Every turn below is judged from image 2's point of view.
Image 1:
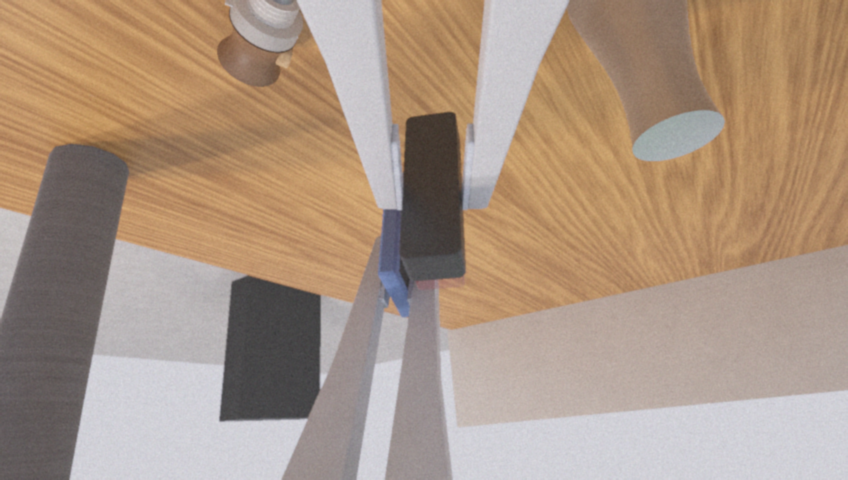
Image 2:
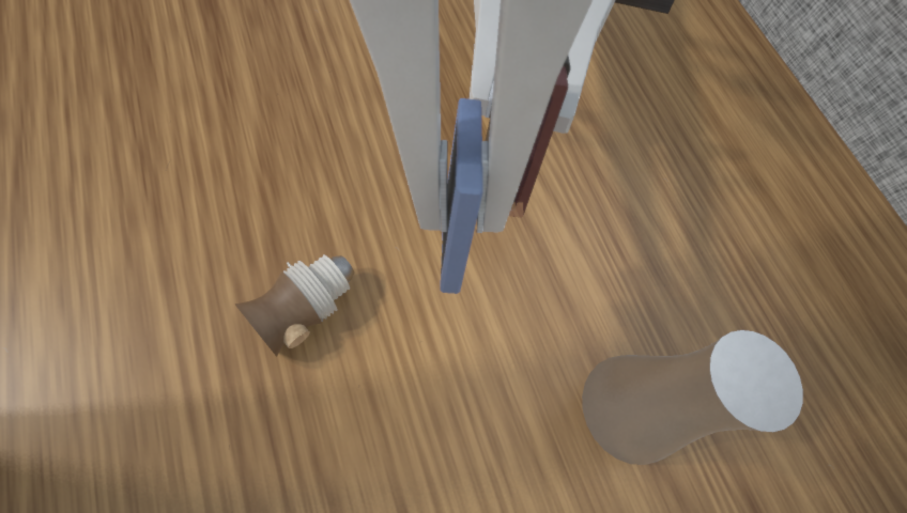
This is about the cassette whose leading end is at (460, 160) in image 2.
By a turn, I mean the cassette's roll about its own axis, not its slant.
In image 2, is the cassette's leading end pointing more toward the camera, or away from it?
away

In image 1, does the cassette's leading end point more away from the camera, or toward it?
toward

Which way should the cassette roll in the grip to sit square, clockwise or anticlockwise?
anticlockwise
